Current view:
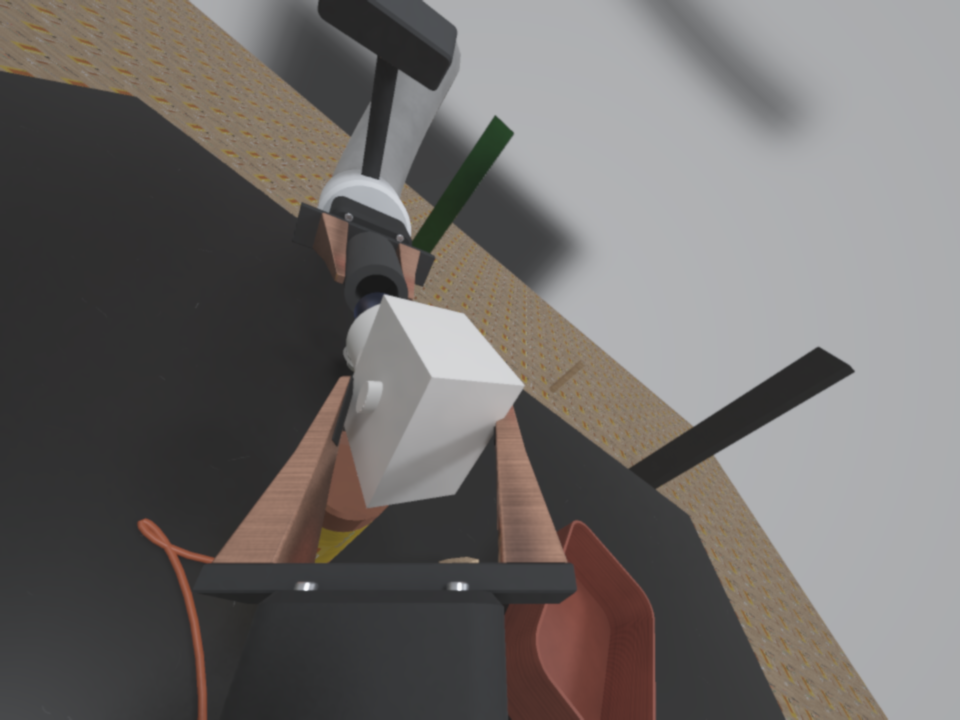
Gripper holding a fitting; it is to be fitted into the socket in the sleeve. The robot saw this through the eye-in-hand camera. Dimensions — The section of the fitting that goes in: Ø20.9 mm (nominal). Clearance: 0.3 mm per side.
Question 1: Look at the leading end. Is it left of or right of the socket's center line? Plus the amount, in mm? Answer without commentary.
2 mm left
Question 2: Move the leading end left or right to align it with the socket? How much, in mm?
2 mm right
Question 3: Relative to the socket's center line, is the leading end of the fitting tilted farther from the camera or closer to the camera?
closer
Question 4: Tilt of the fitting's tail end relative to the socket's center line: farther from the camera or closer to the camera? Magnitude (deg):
4.1 degrees farther
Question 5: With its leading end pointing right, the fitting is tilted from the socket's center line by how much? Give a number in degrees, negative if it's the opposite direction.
-9.6
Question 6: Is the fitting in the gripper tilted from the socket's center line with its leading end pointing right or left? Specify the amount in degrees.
9.6 degrees left
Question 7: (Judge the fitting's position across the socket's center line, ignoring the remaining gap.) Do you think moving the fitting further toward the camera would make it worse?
No
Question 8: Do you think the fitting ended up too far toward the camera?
No
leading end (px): [375, 311]
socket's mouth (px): [377, 294]
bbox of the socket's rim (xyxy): [355, 274, 398, 312]
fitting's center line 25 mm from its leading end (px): [390, 339]
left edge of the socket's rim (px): [355, 296]
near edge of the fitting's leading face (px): [372, 293]
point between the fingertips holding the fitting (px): [423, 378]
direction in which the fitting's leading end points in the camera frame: [-0.45, -0.59, 0.67]
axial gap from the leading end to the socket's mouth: 13 mm
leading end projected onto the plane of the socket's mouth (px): [373, 299]
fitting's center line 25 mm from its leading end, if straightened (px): [379, 338]
